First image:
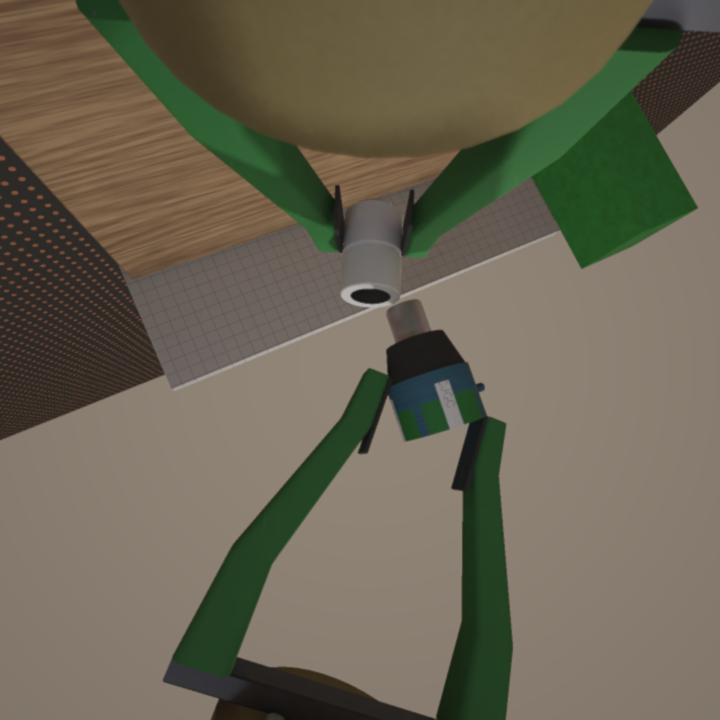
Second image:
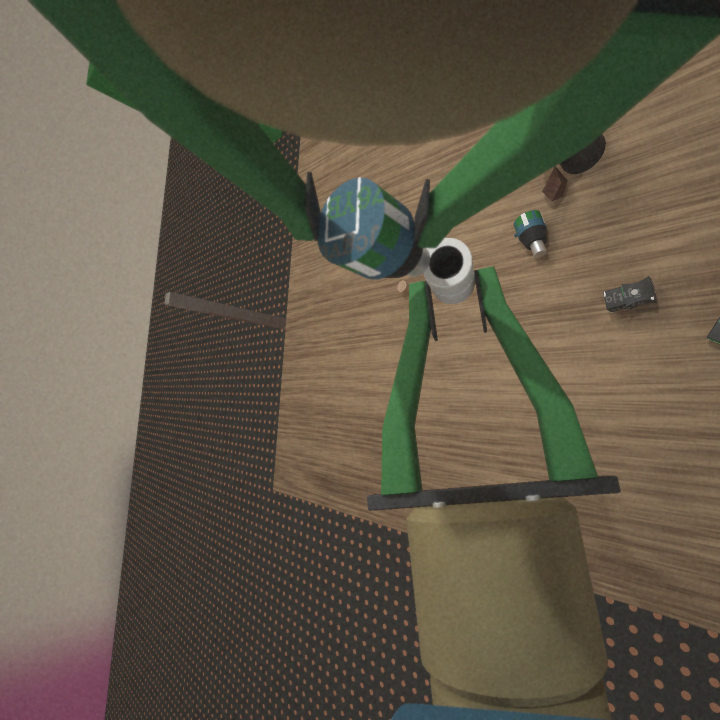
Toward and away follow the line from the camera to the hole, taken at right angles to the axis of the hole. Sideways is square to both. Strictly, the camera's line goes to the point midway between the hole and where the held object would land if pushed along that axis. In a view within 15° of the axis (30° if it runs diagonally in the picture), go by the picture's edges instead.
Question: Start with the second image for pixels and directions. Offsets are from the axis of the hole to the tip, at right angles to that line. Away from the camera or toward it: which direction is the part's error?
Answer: Away from the camera.
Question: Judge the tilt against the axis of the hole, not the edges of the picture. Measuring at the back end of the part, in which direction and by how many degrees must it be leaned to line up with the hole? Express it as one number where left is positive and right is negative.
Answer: -18.2°
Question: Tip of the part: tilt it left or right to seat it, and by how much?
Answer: Left by 18.2°
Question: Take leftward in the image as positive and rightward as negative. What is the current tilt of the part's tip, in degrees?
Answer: -18.2°
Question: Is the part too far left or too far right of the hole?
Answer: left
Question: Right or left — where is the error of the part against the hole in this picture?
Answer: Left
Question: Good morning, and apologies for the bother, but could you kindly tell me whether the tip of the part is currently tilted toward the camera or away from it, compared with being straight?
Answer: Toward
